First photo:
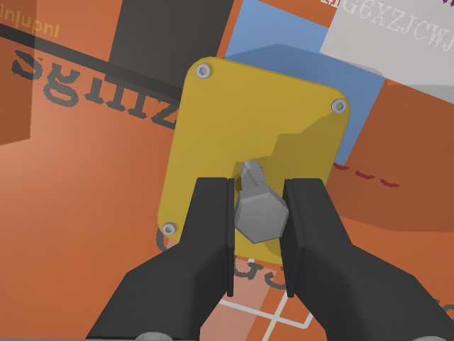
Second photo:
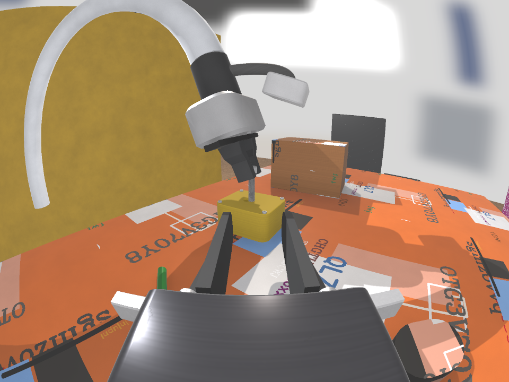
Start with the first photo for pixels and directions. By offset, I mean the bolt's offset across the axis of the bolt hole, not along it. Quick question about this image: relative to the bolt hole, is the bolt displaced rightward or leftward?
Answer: It's displaced rightward.

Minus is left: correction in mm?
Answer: -2.9 mm

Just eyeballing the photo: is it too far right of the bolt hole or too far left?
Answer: It's too far right.

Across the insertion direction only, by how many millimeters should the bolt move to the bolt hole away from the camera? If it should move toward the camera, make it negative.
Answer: +6.3 mm

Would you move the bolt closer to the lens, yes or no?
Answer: No
